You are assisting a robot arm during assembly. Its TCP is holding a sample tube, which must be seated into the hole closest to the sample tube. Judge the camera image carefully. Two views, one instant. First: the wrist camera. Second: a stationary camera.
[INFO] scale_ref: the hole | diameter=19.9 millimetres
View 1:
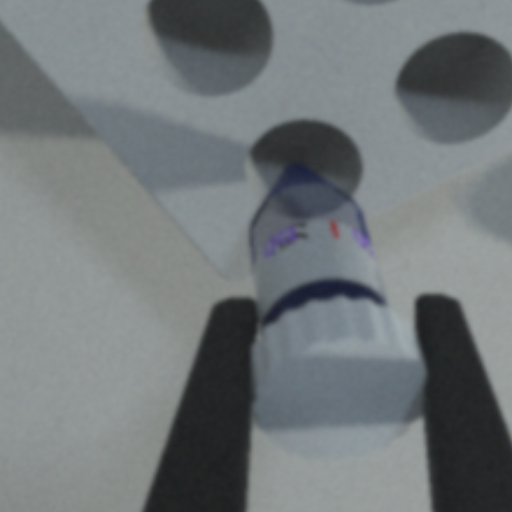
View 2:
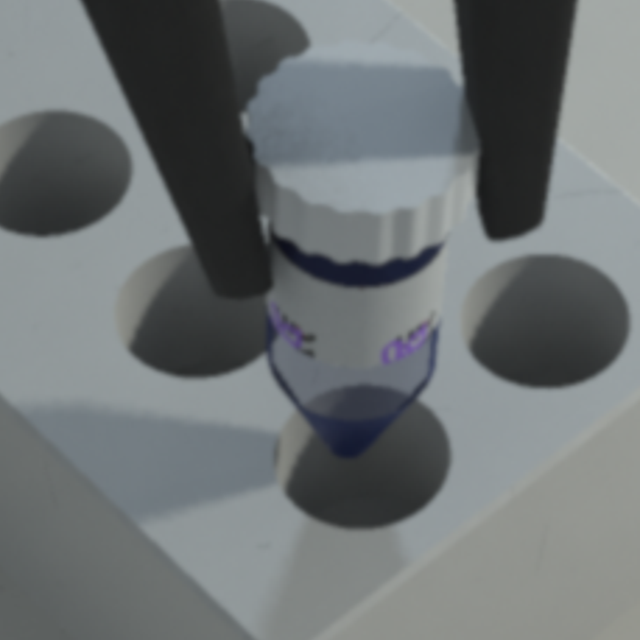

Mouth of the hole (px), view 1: [304, 171]
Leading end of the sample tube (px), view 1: [295, 174]
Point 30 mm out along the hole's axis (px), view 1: [312, 286]
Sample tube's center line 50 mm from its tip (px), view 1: [339, 391]
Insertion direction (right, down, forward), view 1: [-0.05, -0.68, 0.73]
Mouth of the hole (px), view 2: [362, 456]
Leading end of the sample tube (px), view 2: [347, 442]
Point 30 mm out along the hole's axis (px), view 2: [350, 289]
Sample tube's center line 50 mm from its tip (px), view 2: [363, 138]
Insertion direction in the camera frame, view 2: [-0.04, 0.55, 0.83]
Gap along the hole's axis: 2 mm
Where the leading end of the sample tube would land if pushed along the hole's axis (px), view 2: [348, 452]
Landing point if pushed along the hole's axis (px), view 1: [295, 167]

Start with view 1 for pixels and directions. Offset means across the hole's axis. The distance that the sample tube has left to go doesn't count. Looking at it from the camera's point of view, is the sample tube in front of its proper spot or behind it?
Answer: front

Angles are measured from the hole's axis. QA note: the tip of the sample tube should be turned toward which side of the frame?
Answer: Right

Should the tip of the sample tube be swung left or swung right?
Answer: It should be swung right.

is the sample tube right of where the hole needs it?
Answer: no

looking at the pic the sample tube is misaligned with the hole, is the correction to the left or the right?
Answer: to the right
